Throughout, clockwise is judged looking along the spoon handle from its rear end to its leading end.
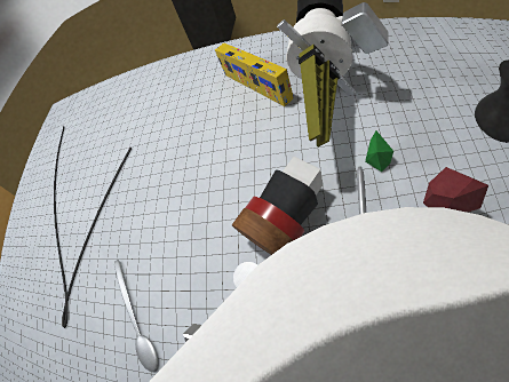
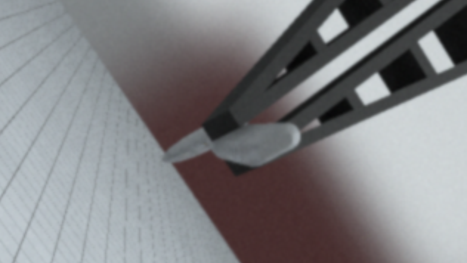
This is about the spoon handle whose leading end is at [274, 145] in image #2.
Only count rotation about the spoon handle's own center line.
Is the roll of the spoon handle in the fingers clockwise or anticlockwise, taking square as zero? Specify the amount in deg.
anticlockwise, 6.5°
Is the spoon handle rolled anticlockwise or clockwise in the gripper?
anticlockwise
